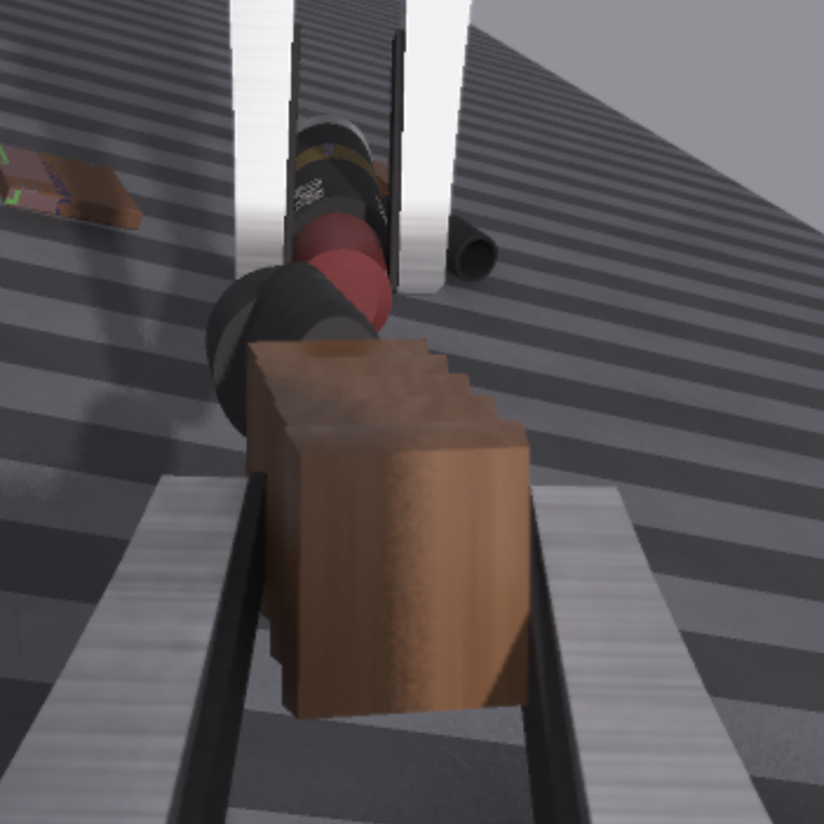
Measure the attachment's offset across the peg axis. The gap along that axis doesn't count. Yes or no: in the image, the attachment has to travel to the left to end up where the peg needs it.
No
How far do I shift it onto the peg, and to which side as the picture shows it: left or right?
8 mm to the right
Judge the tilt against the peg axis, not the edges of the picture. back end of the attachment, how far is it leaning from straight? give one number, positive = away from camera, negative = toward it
-8°
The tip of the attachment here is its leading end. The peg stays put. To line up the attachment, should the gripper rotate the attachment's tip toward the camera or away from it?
Rotate the tip 8° toward the camera.
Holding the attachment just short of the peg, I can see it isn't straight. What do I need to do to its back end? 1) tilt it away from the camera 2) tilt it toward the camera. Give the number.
1
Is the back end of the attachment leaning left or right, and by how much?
Right, 6°
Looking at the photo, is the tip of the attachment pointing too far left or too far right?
It's pointing too far left.
